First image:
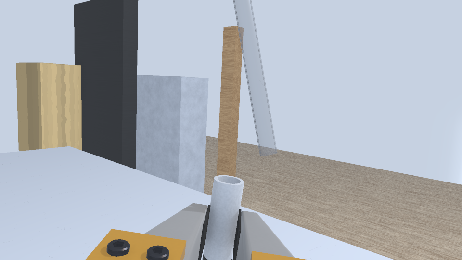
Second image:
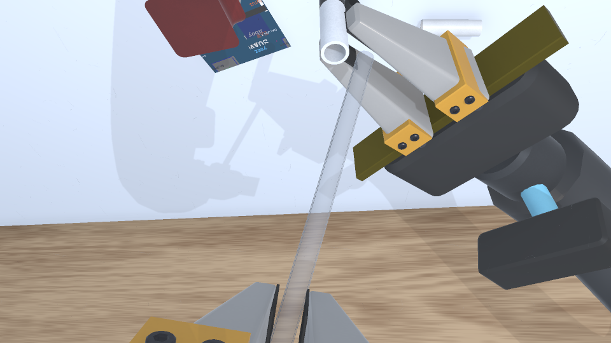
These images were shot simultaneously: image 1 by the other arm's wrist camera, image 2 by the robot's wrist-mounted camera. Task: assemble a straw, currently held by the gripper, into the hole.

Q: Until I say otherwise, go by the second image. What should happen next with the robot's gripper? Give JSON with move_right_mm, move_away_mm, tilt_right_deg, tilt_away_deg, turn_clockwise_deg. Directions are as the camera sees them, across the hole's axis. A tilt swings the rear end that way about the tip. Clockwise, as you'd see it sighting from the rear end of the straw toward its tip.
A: {"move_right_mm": -11.7, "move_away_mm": 6.2, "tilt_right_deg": 17, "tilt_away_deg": -9, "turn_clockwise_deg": 0}
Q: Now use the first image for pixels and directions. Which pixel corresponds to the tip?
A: (268, 153)
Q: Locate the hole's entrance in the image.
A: (229, 179)
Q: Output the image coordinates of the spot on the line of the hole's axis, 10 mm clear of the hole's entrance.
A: (232, 154)
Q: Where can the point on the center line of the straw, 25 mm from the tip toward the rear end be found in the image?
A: (257, 86)
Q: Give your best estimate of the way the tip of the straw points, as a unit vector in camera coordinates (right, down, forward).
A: [0.17, 0.98, 0.04]
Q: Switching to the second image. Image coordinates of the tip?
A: (365, 56)
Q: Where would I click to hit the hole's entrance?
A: (334, 53)
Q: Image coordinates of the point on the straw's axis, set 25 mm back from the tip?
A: (350, 109)
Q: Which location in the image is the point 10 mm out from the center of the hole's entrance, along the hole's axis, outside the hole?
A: (335, 68)
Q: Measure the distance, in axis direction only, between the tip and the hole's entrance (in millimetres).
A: 13
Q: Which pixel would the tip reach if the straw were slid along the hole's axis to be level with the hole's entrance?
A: (363, 36)
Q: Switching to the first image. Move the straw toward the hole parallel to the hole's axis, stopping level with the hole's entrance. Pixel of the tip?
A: (262, 187)
